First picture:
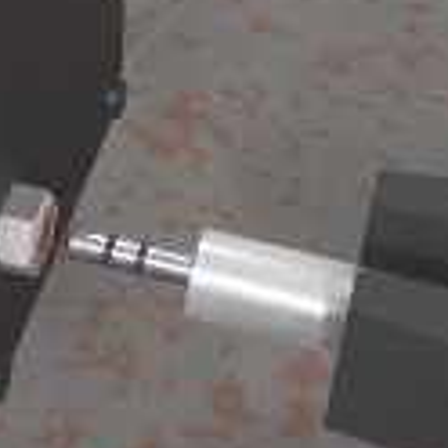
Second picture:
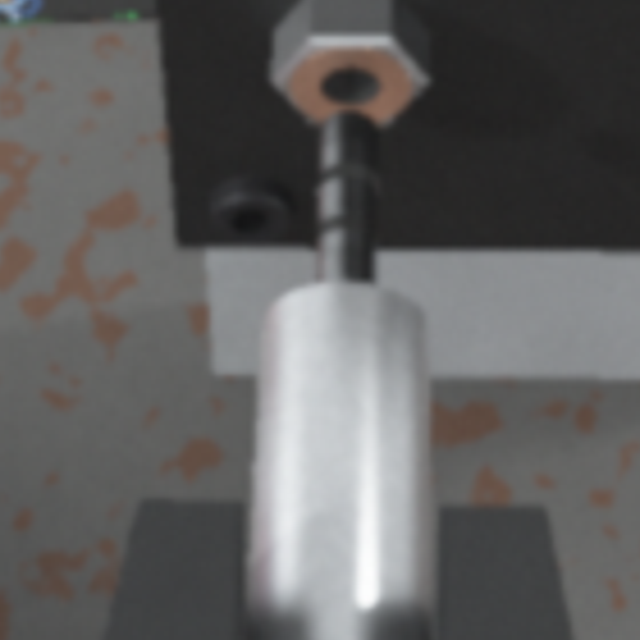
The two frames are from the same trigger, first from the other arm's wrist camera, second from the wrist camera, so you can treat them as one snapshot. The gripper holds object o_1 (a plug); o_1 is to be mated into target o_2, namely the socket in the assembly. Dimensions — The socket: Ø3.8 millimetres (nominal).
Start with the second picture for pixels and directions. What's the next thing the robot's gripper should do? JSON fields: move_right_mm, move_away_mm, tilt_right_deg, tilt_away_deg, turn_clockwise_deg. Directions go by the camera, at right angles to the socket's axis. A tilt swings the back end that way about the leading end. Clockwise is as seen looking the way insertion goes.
{"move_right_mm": 0.0, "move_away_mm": -0.1, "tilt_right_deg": 0, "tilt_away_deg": -2, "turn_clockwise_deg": 0}
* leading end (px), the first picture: (67, 240)
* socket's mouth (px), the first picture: (45, 234)
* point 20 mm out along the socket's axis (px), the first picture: (228, 275)
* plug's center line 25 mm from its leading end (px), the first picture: (297, 297)
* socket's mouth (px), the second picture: (350, 86)
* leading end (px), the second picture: (350, 120)
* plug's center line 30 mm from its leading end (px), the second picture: (339, 614)
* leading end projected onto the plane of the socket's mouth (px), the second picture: (350, 87)
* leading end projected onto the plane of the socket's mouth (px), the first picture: (45, 235)
